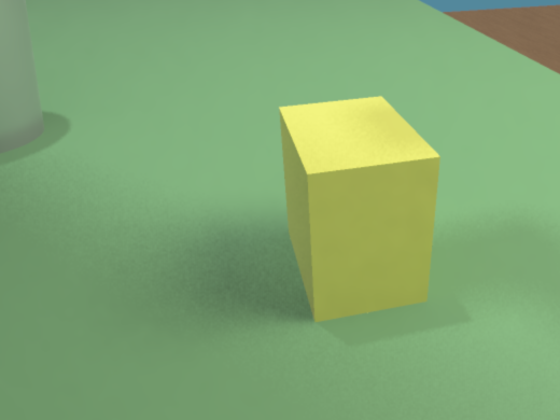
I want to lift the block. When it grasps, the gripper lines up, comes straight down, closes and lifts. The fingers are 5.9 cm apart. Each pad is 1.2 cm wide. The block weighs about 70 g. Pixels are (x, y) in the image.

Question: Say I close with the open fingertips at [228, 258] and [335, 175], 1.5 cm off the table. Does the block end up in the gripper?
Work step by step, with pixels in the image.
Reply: Way in: clear.
The fingers overlap it by 3.3 cm from their tips.
They meet a corner or a slope.
That's too steep for friction to hold.
Answer: No
